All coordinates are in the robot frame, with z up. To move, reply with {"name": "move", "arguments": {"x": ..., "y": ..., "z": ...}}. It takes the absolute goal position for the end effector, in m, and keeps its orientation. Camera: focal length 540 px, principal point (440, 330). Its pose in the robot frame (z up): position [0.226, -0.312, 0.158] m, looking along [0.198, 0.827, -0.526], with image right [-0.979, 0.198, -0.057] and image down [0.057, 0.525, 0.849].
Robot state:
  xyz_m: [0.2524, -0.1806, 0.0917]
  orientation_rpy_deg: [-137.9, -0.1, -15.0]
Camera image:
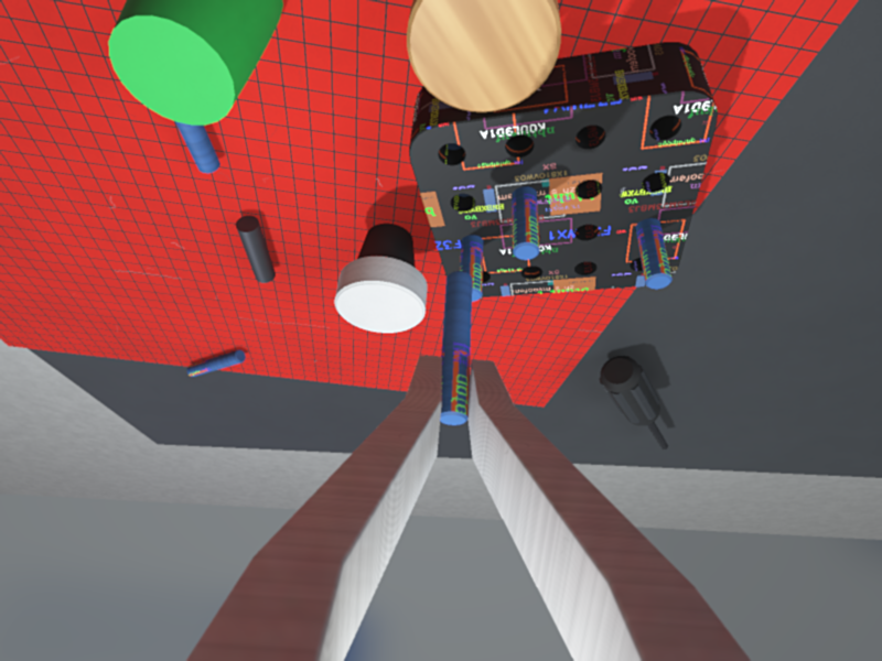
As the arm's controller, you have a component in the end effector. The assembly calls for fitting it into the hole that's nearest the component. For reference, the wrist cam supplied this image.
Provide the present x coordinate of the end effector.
0.2524
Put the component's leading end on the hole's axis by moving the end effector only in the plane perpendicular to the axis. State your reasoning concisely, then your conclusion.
Now at [0.2524, -0.1806, 0.0917]
Move by [0.0000, -0.0001, 0.0000]
x: 0.2524 + 0.0000 = 0.2524
y: -0.1806 - 0.0001 = -0.1807
z: 0.0917 + 0.0000 = 0.0917
So: {"name": "move", "arguments": {"x": 0.2524, "y": -0.1807, "z": 0.0917}}
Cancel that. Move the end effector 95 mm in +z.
{"name": "move", "arguments": {"x": 0.2524, "y": -0.1806, "z": 0.1867}}
